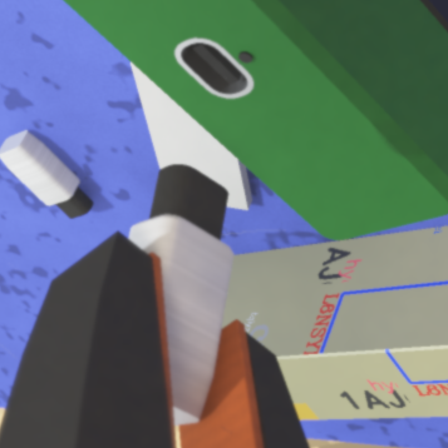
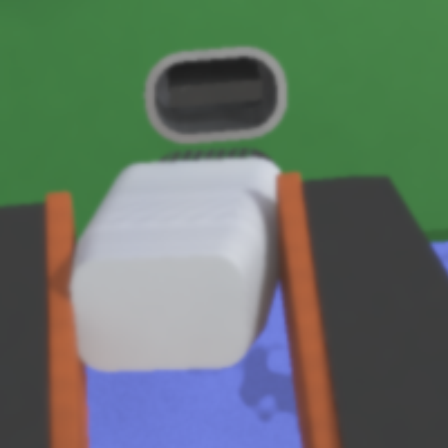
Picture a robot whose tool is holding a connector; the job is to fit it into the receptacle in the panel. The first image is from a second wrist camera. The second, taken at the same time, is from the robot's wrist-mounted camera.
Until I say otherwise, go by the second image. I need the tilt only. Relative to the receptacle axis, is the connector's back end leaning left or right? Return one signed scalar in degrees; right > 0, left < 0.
-9

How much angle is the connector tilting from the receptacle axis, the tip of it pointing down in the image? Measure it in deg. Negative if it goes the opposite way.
-1

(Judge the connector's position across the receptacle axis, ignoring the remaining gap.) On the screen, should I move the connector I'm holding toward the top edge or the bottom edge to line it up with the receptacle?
top

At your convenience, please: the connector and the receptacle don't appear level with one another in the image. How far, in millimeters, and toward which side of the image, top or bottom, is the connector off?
Toward the bottom, 3.0 mm

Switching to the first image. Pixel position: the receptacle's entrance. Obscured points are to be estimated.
(214, 68)

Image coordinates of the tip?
(194, 182)

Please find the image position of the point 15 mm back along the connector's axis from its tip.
(174, 282)

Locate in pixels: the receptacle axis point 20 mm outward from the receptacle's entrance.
(174, 178)

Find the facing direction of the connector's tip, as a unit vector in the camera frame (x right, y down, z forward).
[0.18, -0.90, 0.40]

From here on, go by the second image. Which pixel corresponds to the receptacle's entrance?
(216, 95)

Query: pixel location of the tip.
(215, 185)

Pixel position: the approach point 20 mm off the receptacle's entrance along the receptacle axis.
(226, 146)

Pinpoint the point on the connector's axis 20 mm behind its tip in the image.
(183, 259)

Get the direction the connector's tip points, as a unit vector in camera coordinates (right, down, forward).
[0.13, -0.25, 0.96]

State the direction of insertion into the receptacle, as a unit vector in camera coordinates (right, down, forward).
[-0.02, -0.24, 0.97]

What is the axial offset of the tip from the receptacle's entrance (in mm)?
20.7

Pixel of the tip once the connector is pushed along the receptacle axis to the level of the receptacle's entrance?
(206, 128)

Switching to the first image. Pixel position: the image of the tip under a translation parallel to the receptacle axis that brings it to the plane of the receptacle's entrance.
(234, 67)

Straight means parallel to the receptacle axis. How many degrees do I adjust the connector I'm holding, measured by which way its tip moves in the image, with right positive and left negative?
8°

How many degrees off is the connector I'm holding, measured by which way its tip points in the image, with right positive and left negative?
-8°
